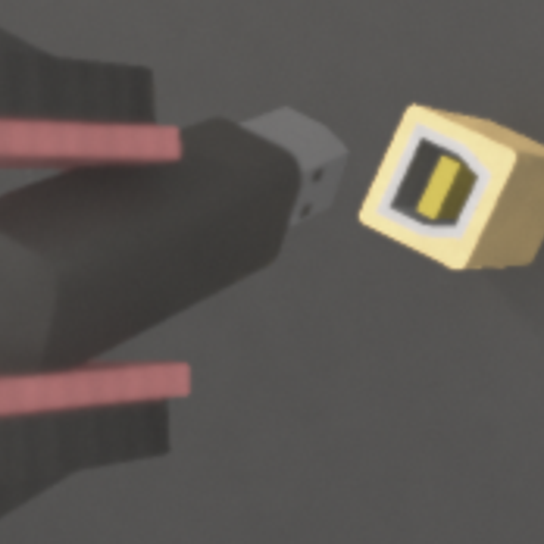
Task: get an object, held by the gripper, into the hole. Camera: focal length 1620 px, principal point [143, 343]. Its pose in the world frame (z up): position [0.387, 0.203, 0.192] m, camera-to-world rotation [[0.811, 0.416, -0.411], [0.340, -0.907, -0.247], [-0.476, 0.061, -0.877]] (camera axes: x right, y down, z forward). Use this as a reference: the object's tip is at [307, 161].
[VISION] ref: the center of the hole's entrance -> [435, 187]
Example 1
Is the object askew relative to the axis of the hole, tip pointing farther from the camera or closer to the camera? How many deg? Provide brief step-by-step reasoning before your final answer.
Tip at [307, 161]
30 mm back along its center line: [122, 244]
If it were straight, that would be at [152, 146]
The difference has a component of 28.4 px farther from the camera
At about 11.55 px/mm, that's 28.4 / 11.55 = 2.5 mm
Its tail end leans asin(2.5 / 30) = 5° that way, so its tip points closer to the camera
So: closer, 5°
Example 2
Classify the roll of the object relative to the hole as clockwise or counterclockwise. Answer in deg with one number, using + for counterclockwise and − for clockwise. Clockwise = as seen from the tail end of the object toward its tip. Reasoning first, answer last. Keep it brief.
Across its tip, its midline runs from [274, 145] to [341, 178]
Matched to the hole, that would run from [274, 145] to [341, 178]
So it's rolled about 0°
So: 0
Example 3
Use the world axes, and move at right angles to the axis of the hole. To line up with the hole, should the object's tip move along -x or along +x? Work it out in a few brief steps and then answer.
Move down in the image ≈ 1.4 mm, along [0.29, -0.96, 0.00]
Move farther from the camera ≈ -3.1 mm, along [-0.96, -0.29, 0.00]
x: 1.4 × 0.29 + -3.1 × -0.96 = 3.4 mm
So: +x
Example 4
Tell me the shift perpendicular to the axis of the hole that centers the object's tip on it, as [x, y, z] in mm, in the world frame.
[3.3, -0.4, 0.0]
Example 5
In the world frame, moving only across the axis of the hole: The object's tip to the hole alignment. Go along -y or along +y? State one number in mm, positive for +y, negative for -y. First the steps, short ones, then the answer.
Move down in the image ≈ 1.4 mm, along [0.29, -0.96, 0.00]
Move farther from the camera ≈ -3.1 mm, along [-0.96, -0.29, 0.00]
y: 1.4 × -0.96 + -3.1 × -0.29 = -0.4 mm
So: -0.4
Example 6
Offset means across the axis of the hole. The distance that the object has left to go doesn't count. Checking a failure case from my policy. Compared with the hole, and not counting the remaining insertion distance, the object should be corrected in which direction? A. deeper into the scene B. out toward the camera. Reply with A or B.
B
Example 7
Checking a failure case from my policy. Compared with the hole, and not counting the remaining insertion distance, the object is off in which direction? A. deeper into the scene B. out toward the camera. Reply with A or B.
A
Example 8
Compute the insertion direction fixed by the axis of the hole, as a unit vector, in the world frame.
[0.00, 0.00, -1.00]
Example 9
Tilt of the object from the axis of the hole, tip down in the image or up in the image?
up
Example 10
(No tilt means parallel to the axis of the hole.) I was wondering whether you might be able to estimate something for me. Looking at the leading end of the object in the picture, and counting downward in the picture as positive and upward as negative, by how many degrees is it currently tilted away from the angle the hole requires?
-15°
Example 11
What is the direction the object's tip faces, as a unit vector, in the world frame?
[0.00, 0.27, -0.96]
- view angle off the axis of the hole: 18°
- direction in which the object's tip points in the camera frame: [0.55, -0.30, 0.78]
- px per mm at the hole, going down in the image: 9.5
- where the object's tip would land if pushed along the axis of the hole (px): [409, 171]
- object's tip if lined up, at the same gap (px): [337, 179]
